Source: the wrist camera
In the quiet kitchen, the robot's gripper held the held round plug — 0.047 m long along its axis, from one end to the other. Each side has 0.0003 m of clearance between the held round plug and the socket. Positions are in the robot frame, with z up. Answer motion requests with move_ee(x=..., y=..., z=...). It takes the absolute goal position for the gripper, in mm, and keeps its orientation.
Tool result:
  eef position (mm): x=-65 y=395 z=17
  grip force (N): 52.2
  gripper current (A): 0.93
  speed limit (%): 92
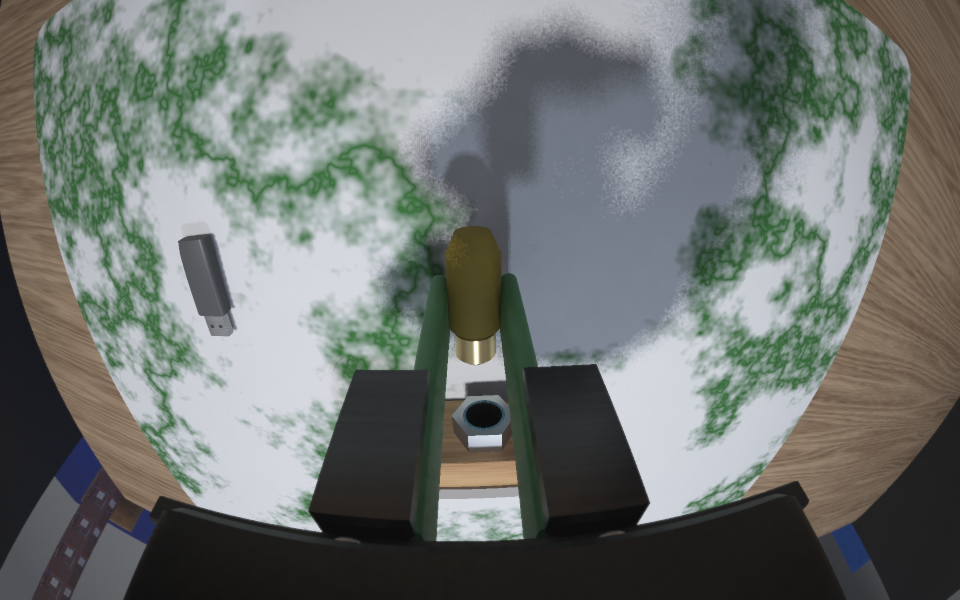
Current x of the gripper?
-65
